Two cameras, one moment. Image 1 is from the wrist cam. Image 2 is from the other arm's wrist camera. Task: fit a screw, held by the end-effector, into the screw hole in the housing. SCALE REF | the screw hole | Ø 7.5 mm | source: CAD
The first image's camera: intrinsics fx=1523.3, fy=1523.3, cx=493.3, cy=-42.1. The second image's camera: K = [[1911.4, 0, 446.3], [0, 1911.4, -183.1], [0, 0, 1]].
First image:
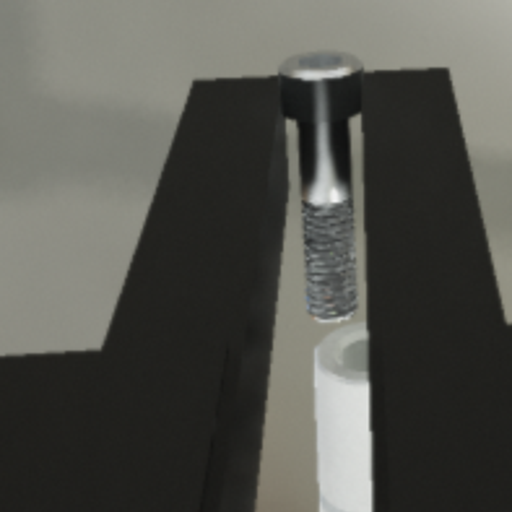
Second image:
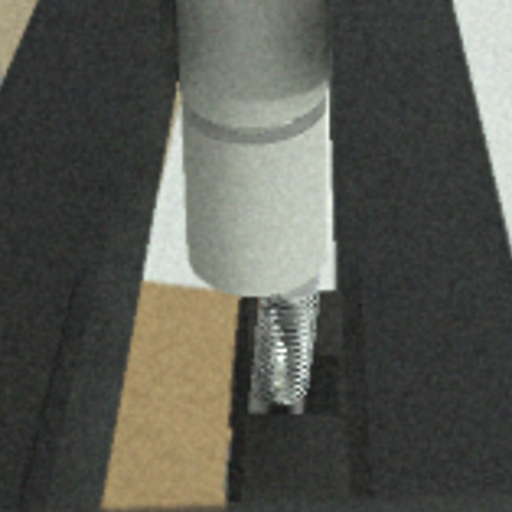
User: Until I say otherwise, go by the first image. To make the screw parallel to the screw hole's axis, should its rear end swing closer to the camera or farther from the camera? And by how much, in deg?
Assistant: 6° closer
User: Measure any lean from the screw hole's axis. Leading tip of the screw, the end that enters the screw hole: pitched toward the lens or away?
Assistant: Toward the lens
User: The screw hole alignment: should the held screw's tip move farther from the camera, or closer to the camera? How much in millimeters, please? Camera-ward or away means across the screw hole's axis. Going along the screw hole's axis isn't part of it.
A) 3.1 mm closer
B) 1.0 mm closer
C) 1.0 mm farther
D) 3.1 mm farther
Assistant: D
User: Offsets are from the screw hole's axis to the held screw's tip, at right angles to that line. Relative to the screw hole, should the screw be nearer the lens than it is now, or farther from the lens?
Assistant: Farther
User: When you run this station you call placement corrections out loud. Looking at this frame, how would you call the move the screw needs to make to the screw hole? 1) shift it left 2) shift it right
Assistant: 2
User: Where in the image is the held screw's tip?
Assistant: (332, 311)
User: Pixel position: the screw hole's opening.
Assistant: (372, 350)
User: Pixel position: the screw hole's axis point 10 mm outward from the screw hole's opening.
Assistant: (370, 274)
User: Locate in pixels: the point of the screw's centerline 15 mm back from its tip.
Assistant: (326, 185)
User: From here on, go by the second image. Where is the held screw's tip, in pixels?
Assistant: (291, 280)
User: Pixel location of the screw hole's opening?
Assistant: (258, 252)
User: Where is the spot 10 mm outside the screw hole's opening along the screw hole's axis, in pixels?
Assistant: (260, 332)
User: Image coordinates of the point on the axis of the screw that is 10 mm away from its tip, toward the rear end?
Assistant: (282, 355)
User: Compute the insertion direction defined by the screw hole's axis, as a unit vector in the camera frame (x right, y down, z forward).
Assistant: [0.03, -0.89, -0.46]
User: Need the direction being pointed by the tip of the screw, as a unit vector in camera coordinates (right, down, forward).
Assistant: [0.13, -0.88, -0.46]
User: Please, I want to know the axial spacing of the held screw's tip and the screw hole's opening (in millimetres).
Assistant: 7.3
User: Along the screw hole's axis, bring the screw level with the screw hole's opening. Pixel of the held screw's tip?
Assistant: (290, 222)
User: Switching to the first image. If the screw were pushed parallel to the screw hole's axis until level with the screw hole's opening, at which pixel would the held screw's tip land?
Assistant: (334, 367)
